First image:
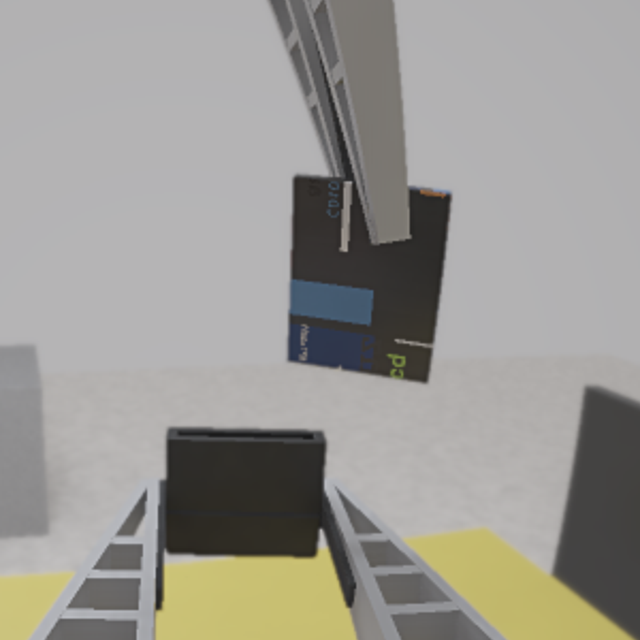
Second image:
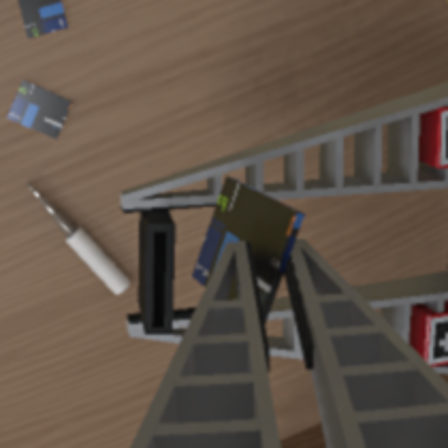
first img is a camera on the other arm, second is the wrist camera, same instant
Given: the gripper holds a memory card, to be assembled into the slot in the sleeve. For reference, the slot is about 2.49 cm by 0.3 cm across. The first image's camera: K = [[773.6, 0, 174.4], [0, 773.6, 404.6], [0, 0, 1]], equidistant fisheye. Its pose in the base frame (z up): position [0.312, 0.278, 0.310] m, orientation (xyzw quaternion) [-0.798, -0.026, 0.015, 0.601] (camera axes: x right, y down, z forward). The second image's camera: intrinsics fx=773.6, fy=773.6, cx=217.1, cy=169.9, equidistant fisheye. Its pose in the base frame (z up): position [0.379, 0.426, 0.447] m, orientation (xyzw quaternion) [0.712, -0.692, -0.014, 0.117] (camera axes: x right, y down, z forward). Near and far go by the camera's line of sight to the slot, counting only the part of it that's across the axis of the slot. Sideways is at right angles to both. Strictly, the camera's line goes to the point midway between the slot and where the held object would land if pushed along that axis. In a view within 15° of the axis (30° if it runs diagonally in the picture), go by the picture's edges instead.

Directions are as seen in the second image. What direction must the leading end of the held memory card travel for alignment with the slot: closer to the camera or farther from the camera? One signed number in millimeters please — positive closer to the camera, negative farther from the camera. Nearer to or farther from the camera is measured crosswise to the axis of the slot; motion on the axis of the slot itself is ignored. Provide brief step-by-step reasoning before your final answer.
The second image: leading end at (212,227), slot at (159,280)
The first image: leading end at (357,370), slot at (246,434)
Let g be the gap along the axis, d the offset away from the second image's camera, and s the offset to the right in the second image
s ≈ 16.3 mm
In the second image it looks -8.2 mm out along the axis: 0.34 g + 0.93 d - 0.12 s = -8.2
In the first image it looks 11.2 mm out along the axis: 0.94 g - 0.15 d - 0.3 s = 11.2
Solving: g = 15.2 mm, d = -12.3 mm
=> -12.3
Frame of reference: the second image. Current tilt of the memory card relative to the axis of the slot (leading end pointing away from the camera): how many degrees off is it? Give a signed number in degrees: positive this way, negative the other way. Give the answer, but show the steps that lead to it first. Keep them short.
Leading end at (212,227)
30 mm back along its center line: (274,269)
If it were straight, that would be at (237,268)
The difference has a component of 17.6 px farther from the camera
At about 4.92 px/mm, that's 17.6 / 4.92 = 3.6 mm
Its back end leans asin(3.6 / 30) = 7° that way, so its leading end points closer to the camera
=> -7
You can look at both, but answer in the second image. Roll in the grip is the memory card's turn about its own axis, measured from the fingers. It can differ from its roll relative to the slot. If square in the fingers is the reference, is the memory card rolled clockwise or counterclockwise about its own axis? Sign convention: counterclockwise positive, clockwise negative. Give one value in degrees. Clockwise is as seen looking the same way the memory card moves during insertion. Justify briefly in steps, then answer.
Across its leading end, its midline runs from (195,276) to (229,176)
Square in the fingers, that would run from (214,277) to (210,175)
So it's rolled about 23° clockwise
=> -23
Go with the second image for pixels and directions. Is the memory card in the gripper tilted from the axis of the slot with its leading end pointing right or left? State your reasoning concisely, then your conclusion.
Leading end at (212,227)
30 mm back along its center line: (274,269)
If it were straight, that would be at (237,268)
The difference has a component of 34.4 px right
At about 5.29 px/mm, that's 34.4 / 5.29 = 6.5 mm
Its back end leans asin(6.5 / 30) = 13° that way, so its leading end points left
=> left
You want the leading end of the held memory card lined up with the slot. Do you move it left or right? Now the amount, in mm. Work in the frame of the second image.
left, 16.3 mm
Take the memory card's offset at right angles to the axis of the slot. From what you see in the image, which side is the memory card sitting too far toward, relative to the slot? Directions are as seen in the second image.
The right
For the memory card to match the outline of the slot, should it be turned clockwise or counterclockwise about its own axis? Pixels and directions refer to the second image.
counterclockwise
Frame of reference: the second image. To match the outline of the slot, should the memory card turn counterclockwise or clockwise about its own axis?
counterclockwise
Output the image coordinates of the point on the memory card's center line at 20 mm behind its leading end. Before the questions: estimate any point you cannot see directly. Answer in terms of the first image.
(367,257)
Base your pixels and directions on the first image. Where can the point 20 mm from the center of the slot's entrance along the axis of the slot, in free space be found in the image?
(249,326)
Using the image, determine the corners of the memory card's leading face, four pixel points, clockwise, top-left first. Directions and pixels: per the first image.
(289,356), (429,379), (428,385), (286,362)
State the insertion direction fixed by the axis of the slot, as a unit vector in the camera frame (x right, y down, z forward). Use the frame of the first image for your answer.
[-0.01, 0.95, 0.30]
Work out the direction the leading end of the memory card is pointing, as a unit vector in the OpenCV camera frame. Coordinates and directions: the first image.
[0.03, 0.85, 0.52]
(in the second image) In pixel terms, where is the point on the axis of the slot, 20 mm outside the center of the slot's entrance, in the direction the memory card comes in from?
(168,309)
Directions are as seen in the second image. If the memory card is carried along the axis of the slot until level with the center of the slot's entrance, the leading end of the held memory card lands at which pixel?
(202,211)
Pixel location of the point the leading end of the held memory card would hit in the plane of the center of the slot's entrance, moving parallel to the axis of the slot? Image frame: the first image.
(350,456)
